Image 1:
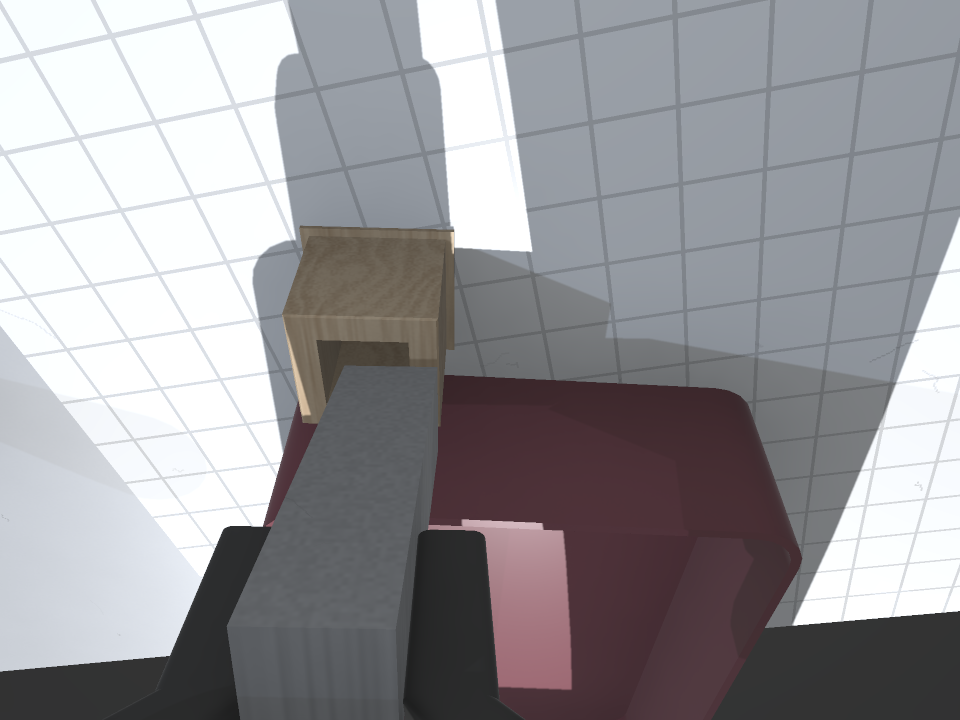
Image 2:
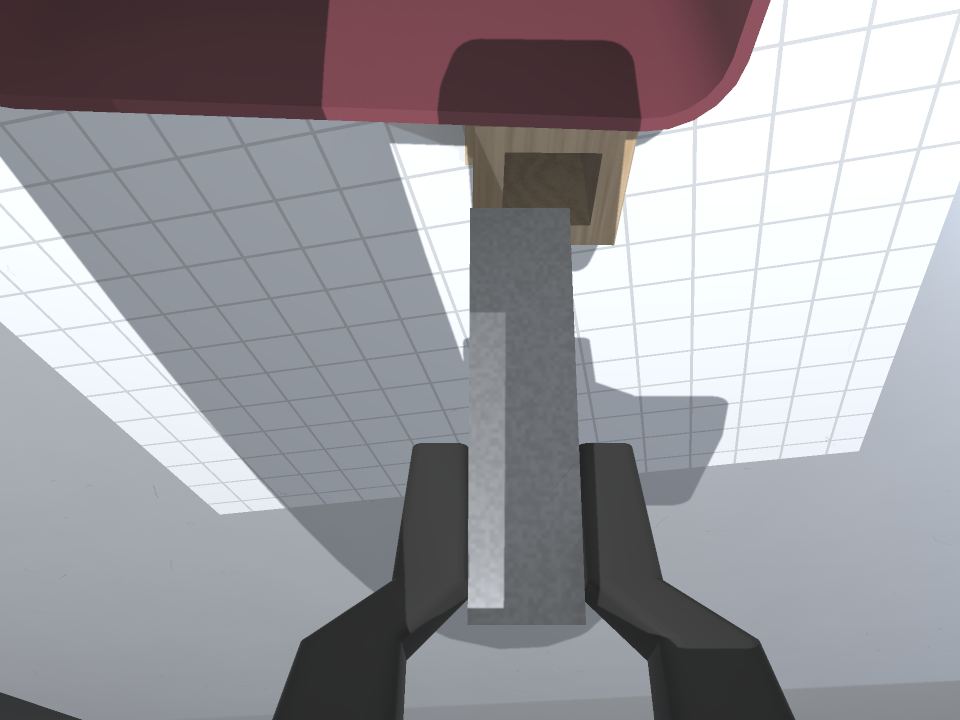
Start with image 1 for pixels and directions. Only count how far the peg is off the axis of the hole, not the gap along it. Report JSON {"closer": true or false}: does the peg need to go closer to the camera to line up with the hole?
{"closer": false}

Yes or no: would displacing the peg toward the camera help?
No

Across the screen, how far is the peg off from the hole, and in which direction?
7 mm to the right

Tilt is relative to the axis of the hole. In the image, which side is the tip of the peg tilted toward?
Right

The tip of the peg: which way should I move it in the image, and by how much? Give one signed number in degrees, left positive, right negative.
3.6°

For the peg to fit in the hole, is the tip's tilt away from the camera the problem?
Yes

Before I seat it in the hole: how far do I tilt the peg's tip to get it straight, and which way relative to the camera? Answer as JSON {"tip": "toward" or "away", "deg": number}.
{"tip": "toward", "deg": 18.5}
